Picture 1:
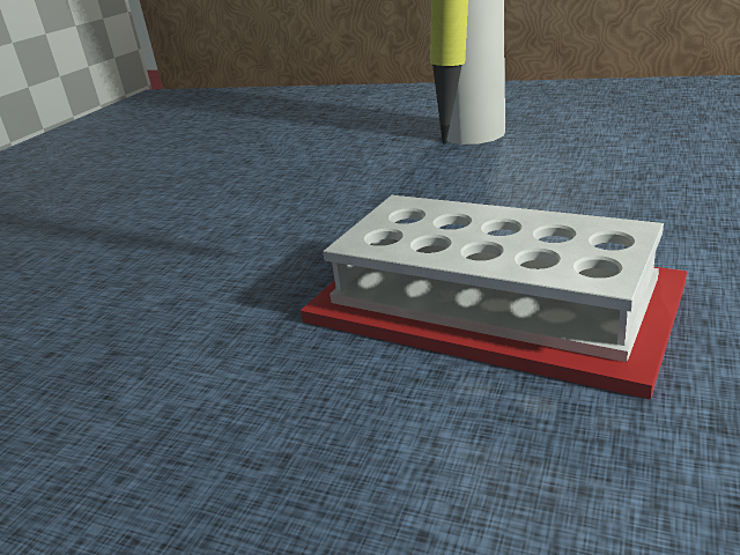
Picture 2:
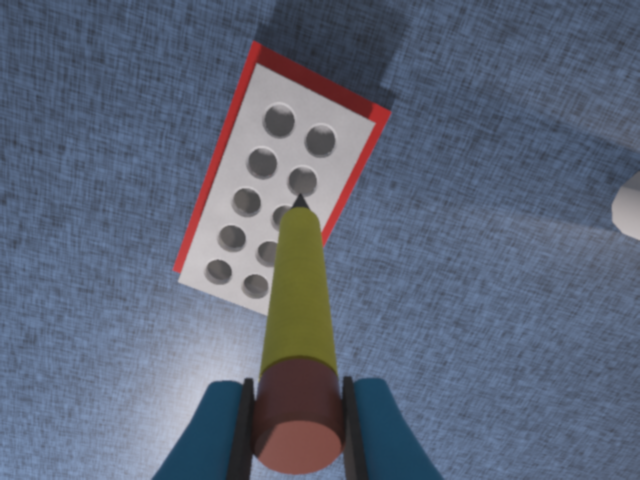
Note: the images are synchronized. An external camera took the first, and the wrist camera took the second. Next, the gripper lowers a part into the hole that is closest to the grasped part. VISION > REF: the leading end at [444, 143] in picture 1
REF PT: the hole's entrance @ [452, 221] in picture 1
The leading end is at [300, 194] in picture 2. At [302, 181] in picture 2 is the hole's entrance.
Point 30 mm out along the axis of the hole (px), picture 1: [449, 168]
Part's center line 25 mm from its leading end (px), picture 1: [446, 93]
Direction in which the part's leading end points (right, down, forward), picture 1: [0.01, 0.88, 0.47]
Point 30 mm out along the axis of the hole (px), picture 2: [301, 192]
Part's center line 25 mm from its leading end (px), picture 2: [300, 212]
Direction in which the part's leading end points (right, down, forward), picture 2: [-0.05, -0.45, 0.89]
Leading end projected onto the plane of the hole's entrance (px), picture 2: [302, 178]
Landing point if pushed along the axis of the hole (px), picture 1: [449, 221]
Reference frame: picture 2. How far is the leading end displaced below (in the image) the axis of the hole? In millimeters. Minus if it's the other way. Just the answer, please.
-1.7
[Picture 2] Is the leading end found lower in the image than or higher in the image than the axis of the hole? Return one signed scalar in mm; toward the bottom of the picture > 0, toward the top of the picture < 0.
-1.7
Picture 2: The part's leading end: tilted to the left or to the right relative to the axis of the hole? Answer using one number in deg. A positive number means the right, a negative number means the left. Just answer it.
-1
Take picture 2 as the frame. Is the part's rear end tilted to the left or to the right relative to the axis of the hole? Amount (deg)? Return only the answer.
1° right
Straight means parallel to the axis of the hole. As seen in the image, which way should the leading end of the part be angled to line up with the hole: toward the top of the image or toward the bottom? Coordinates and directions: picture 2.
bottom
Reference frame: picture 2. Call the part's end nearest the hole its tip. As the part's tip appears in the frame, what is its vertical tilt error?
Tip tilted up
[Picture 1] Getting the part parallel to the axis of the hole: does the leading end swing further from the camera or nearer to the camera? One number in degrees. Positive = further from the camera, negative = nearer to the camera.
1
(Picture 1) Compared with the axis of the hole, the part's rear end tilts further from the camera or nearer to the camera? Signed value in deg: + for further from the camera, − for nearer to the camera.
1
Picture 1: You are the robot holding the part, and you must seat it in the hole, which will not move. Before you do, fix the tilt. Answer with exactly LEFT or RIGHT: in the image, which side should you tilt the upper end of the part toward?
LEFT
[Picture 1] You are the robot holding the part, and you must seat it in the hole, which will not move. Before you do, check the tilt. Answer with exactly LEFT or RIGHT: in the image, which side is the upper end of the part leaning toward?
RIGHT
